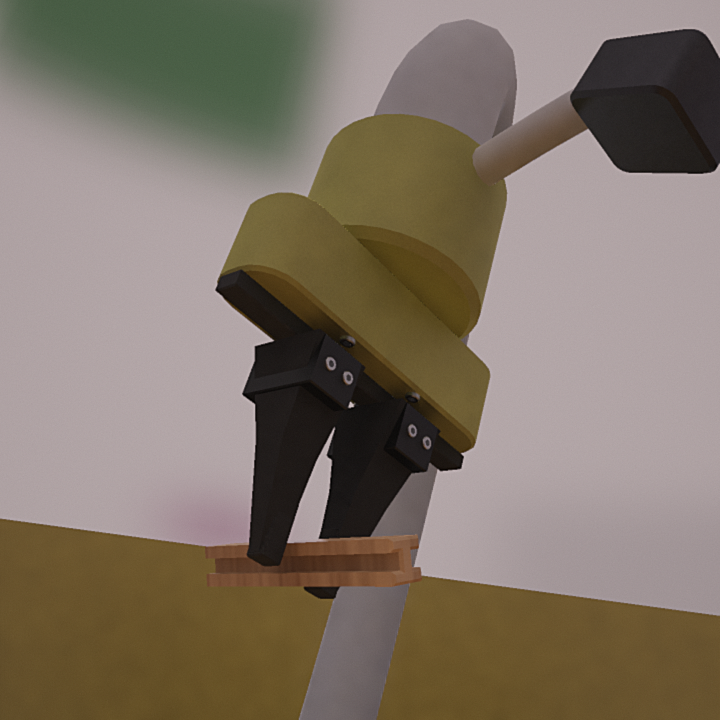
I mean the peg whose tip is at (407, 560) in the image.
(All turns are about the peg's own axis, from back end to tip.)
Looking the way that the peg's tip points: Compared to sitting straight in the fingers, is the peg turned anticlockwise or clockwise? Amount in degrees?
Clockwise, 29.3°
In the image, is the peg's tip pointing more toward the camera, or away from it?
Toward
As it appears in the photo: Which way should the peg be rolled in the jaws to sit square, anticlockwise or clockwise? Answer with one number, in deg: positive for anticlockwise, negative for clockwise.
-29.3
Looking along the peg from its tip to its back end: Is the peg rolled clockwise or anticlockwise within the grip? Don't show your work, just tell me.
Anticlockwise
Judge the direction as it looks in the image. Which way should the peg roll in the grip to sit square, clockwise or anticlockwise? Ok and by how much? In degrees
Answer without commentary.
Clockwise, 29.3°
